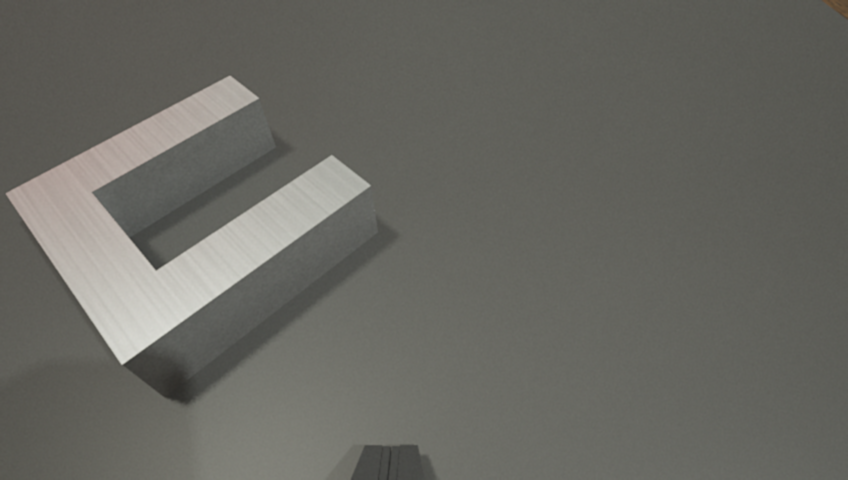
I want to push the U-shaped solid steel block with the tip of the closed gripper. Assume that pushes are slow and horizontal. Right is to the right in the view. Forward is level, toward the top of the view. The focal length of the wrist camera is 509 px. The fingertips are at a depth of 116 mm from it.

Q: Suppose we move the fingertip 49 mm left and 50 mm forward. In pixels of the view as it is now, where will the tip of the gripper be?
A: (227, 272)

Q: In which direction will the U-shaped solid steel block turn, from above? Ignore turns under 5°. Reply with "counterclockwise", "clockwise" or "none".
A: none

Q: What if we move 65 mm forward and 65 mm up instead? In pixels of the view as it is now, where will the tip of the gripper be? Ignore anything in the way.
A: (379, 31)
